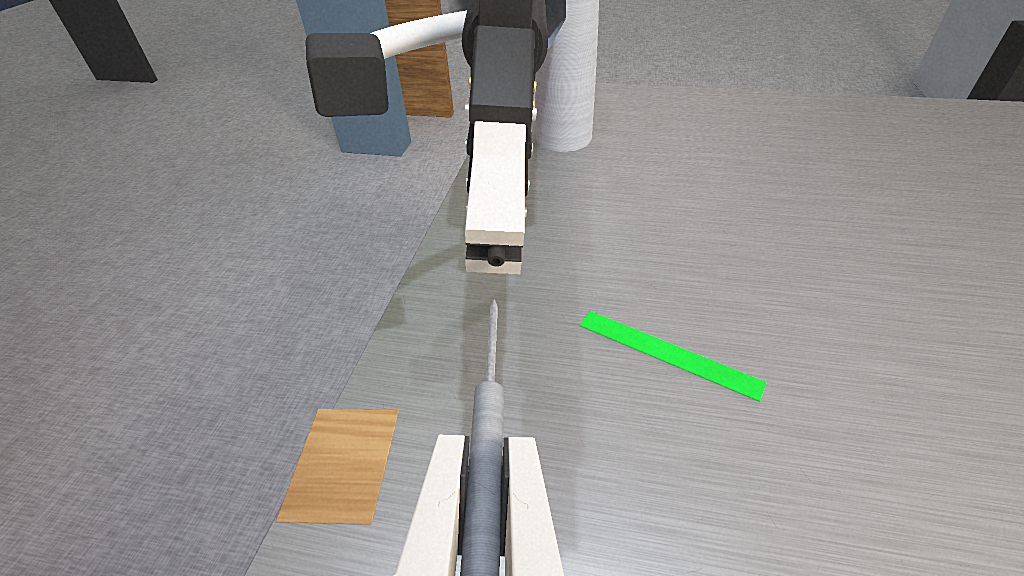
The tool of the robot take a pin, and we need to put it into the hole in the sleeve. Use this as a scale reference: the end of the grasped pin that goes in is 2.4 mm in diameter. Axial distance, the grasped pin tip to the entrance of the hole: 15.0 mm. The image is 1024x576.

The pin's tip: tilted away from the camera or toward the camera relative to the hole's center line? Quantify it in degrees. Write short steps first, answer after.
Tip at [494, 299]
50 mm back along its center line: [487, 434]
If it were straight, that would be at [487, 447]
The difference has a component of 10.7 px toward the camera
At about 1.75 px/mm, that's 10.7 / 1.75 = 6.1 mm
Its tail end leans asin(6.1 / 50) = 7° that way, so its tip points away from the camera
=> 7 degrees away

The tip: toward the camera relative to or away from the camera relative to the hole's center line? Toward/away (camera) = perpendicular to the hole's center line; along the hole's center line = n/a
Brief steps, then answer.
Tip at [494, 299], hole at [496, 261]
Gap along the axis ≈ 15.0 mm
Pushed straight in, it lands at [495, 266]
Its miss has a component of 5.2 px away from the camera
Scale that way ≈ 2.06 px/mm
Offset = 5.2 / 2.06 = 2.5 mm
=> Away

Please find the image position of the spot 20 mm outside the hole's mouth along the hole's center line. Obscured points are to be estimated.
[493, 306]

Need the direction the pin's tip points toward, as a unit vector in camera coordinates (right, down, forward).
[0.00, -0.66, 0.75]
